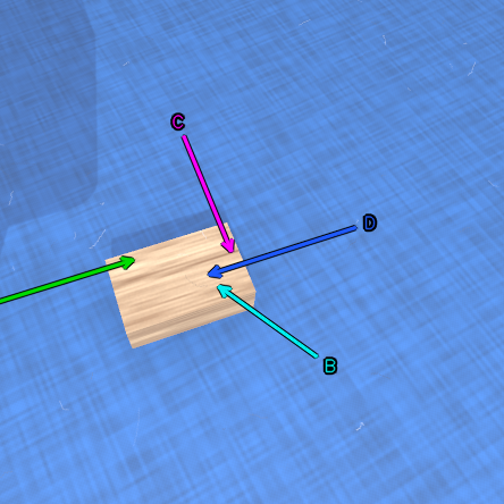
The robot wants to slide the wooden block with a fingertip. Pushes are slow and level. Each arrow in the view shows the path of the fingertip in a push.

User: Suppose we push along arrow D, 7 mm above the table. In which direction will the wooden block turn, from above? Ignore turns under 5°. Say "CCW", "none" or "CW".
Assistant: none
